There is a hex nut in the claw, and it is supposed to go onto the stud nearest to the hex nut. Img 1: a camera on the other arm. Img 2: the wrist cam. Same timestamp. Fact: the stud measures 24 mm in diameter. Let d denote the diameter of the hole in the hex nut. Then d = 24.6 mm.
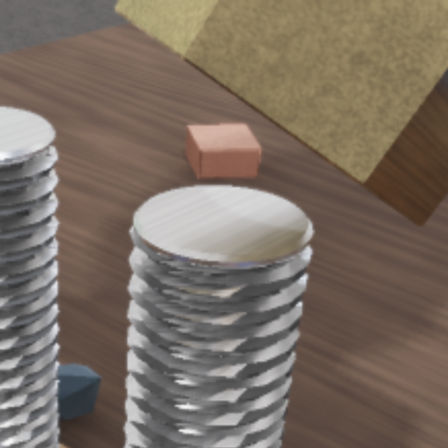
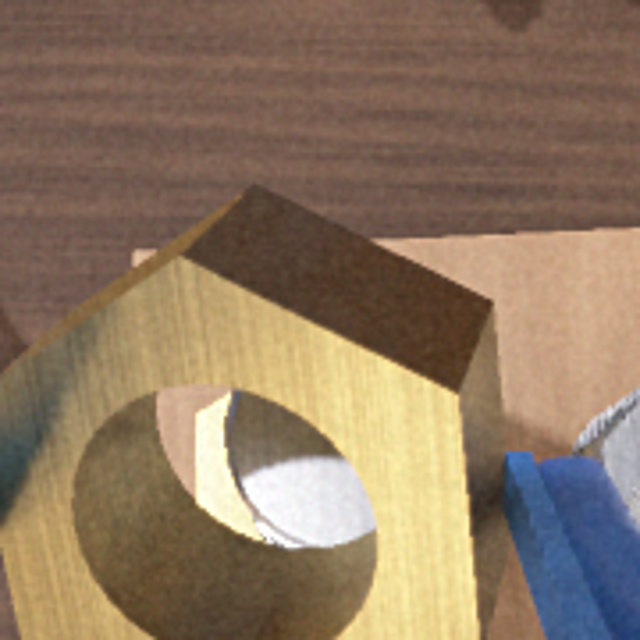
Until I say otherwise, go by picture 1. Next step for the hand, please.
Tilt the hex nut's top 30° to the left and 17° toward the viewer, pivoting on its lower end. Shift the hex nut 4 mm to the left and 3 mm away from the viewer. Then guide it straight on.
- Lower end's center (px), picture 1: [269, 120]
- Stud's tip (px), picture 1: [223, 218]
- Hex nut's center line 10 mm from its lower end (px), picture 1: [321, 43]
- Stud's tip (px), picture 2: [343, 436]
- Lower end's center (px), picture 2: [288, 425]
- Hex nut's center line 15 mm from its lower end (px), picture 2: [240, 501]
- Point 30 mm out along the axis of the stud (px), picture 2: [349, 392]
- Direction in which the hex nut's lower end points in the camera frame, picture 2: [0.23, -0.28, 0.93]
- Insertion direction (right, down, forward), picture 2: [0.00, 0.26, 0.97]
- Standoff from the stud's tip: 14 mm
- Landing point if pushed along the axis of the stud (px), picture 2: [290, 442]
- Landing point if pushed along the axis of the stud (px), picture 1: [257, 228]
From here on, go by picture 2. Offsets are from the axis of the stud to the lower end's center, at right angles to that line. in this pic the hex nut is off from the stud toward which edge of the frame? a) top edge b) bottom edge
b
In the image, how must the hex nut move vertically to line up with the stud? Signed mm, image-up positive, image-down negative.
+1 mm
